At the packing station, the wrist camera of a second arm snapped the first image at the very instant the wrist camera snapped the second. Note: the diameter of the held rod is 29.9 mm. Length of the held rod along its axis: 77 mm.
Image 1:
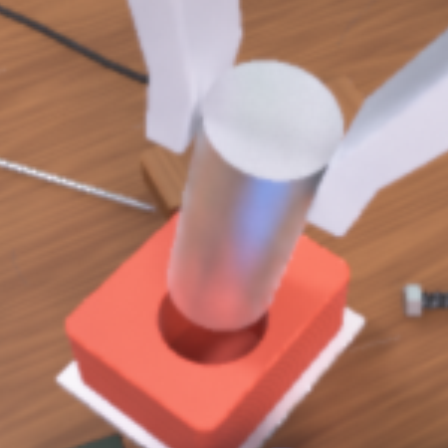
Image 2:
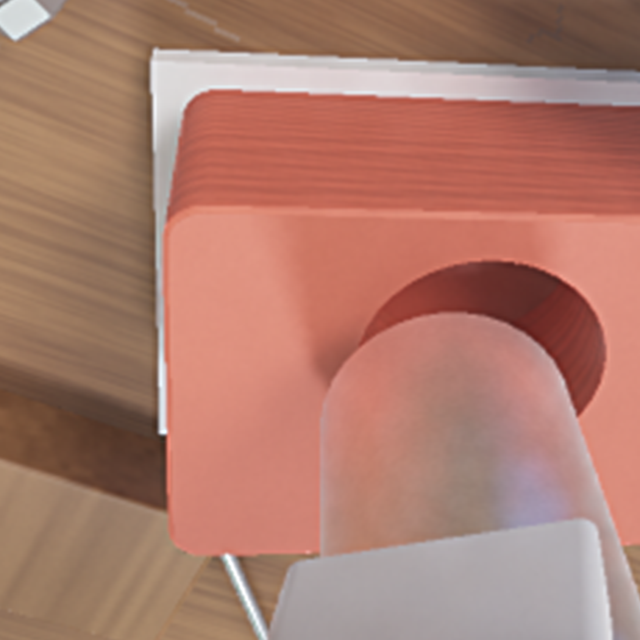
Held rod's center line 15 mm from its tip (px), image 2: (458, 491)

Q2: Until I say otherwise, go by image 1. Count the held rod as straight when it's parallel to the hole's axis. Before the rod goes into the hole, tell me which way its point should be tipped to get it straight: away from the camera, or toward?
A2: Toward

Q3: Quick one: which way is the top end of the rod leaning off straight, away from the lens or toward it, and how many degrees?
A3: Toward the lens, 8°
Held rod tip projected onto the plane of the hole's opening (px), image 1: (222, 302)
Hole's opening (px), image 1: (213, 316)
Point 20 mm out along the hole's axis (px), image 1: (210, 276)

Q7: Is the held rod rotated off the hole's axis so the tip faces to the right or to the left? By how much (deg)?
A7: 9° left

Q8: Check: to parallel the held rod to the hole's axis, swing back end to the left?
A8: Yes
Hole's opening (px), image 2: (482, 364)
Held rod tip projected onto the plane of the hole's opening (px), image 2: (441, 370)
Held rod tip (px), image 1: (221, 280)

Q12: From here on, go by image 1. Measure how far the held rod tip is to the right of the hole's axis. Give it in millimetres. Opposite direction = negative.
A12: 2.8
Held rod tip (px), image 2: (447, 428)

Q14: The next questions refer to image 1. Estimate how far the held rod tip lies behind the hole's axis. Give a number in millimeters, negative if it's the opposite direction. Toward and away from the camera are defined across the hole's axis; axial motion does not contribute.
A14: 4.5

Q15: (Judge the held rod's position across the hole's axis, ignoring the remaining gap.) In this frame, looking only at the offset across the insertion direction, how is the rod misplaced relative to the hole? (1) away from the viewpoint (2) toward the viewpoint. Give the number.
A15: 1
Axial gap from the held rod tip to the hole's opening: 11.2 mm
